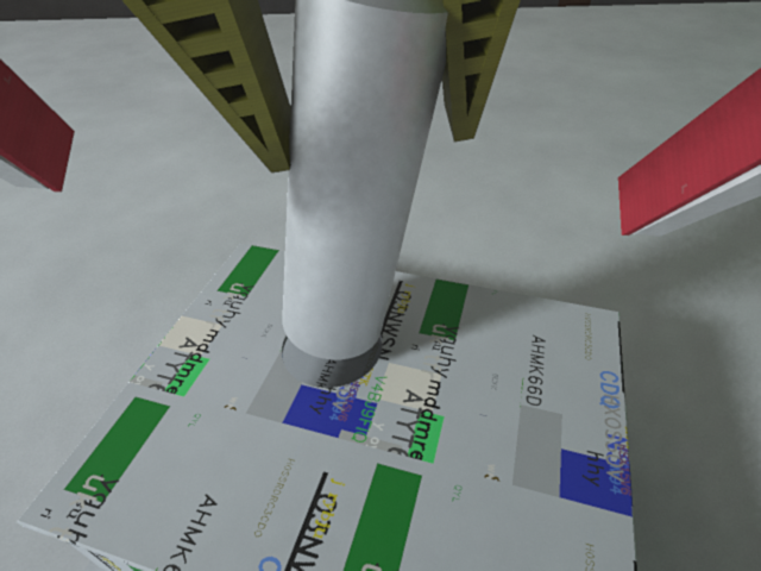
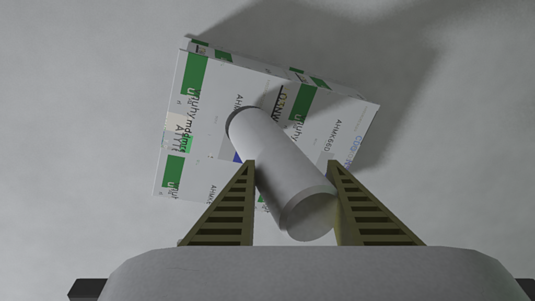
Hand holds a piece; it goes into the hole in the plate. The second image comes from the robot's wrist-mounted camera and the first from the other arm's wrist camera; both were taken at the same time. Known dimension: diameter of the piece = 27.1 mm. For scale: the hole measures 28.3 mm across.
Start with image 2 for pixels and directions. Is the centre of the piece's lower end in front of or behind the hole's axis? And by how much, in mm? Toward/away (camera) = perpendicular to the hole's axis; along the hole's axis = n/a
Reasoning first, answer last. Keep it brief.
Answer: Image 2: leading end at [250, 128], hole at [248, 127]
Image 1: leading end at [332, 325], hole at [332, 345]
Let g be the gap along the axis, d the offset away from image 2's camera, and s the offset to the right in image 2
s ≈ 0.8 mm
In image 2 it looks 0.9 mm out along the axis: 0.45 g + 0.9 d = 0.9
In image 1 it looks 5.4 mm out along the axis: 0.64 g - 0.77 d + 0.01 s = 5.4
Solving: g = 6.0 mm, d = -2.0 mm
Answer: In front, 2.0 mm
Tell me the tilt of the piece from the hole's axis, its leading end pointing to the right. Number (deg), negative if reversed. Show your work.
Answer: Leading end at [250, 128]
50 mm back along its center line: [280, 171]
If it were straight, that would be at [261, 175]
The difference has a component of 20.1 px to the right
At about 2.16 px/mm, that's 20.1 / 2.16 = 9.3 mm
Its back end leans asin(9.3 / 50) = 11° that way, so its leading end points to the left
Answer: -11
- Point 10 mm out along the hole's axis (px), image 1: [328, 321]
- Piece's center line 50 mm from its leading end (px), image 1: [354, 163]
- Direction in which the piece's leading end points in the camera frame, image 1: [-0.16, 0.73, 0.66]
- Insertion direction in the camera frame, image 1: [0.02, 0.73, 0.69]
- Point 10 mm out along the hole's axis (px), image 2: [250, 134]
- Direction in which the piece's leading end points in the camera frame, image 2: [-0.33, -0.46, 0.83]
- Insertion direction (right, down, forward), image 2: [-0.15, -0.50, 0.85]
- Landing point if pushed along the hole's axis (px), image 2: [249, 124]
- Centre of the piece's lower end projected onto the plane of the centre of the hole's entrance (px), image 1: [334, 339]
